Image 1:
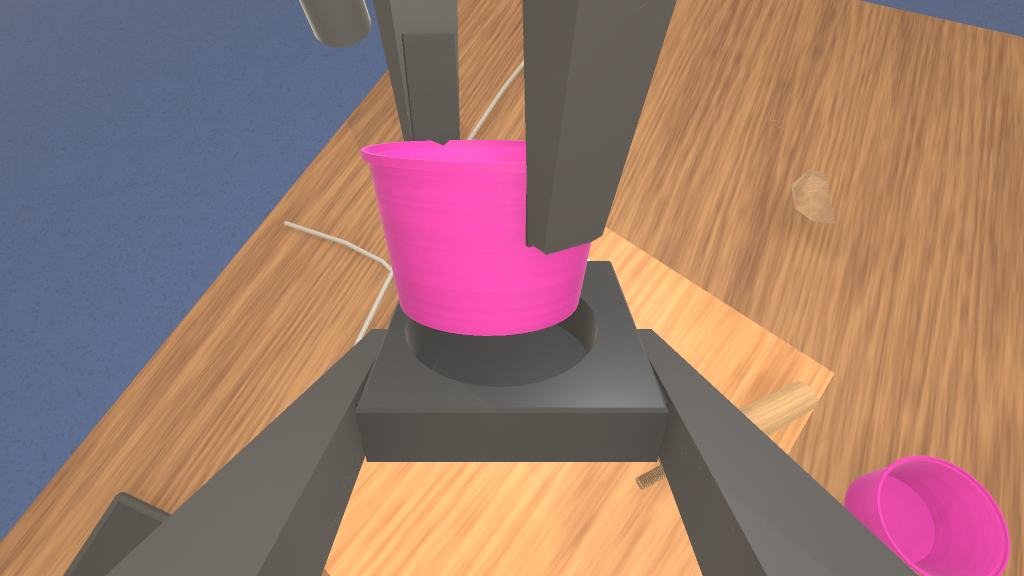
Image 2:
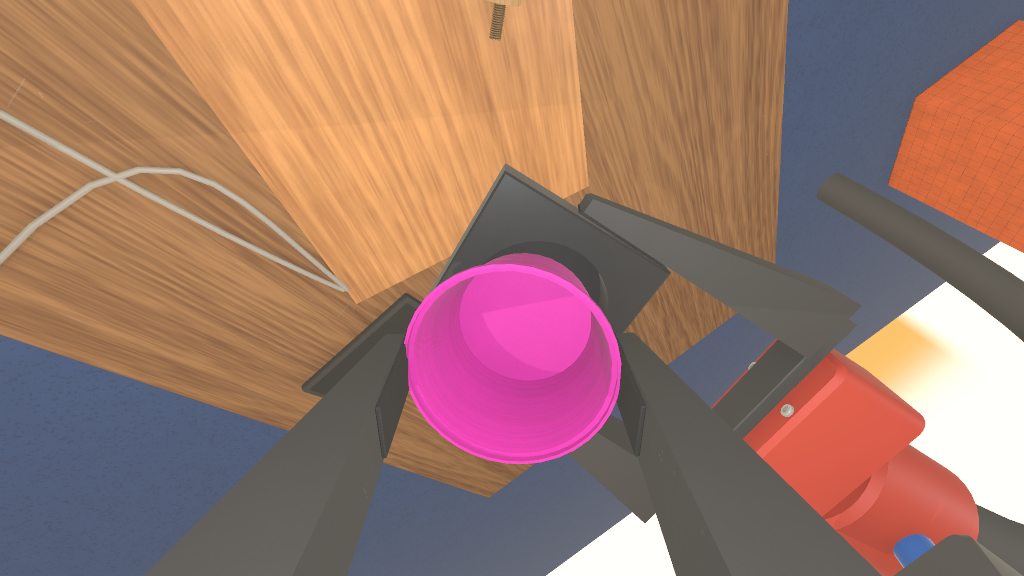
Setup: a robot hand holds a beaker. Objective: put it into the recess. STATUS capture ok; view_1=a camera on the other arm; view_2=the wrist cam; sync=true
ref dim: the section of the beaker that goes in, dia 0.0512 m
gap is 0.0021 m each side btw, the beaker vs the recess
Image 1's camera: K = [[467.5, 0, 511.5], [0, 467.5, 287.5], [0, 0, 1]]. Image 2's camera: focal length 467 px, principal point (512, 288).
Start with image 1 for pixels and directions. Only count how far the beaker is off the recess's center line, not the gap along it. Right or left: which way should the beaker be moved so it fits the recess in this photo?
right
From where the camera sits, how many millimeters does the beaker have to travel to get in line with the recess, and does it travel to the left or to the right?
3 mm, to the right
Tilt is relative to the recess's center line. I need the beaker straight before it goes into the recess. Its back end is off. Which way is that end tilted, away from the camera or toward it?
Away from the camera.
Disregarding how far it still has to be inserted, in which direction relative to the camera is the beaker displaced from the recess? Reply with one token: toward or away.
away
